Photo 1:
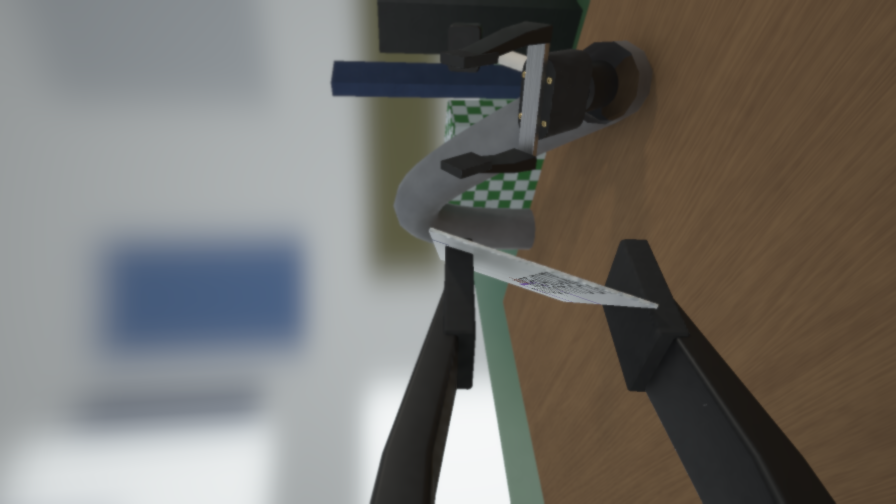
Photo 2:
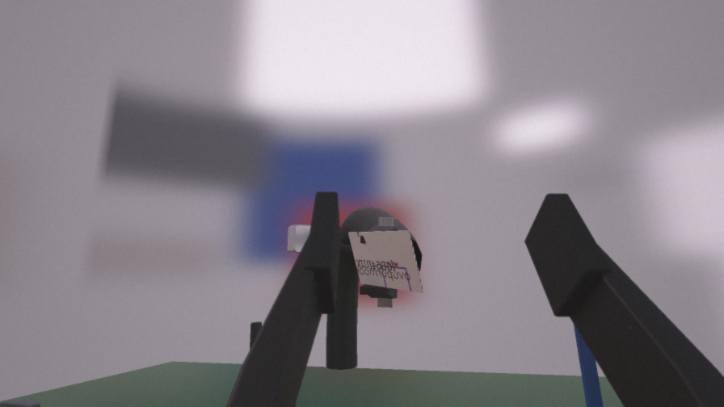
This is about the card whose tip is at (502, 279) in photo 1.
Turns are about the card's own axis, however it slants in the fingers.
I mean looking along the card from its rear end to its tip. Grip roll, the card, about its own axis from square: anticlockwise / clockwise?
clockwise
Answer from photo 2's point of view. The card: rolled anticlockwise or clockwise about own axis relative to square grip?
anticlockwise
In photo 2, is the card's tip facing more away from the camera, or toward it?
toward
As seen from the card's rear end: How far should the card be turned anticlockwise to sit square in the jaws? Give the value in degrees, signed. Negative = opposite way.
+18
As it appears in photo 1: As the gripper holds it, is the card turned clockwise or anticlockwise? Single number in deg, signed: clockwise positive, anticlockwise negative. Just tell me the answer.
+18
